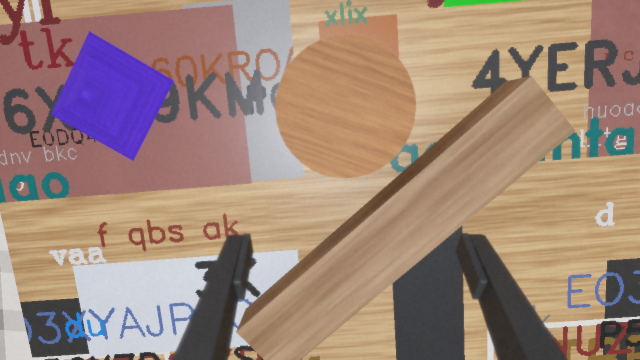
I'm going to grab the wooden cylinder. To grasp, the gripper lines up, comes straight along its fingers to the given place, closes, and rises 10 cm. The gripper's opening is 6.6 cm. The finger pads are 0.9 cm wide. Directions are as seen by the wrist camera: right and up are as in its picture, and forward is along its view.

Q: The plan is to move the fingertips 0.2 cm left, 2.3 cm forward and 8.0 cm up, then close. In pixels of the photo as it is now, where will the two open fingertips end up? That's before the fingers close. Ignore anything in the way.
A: (258, 24) and (430, 22)

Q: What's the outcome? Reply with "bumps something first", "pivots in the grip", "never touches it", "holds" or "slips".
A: never touches it

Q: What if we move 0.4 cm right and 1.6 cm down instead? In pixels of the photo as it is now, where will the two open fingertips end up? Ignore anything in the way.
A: (265, 290) and (470, 290)
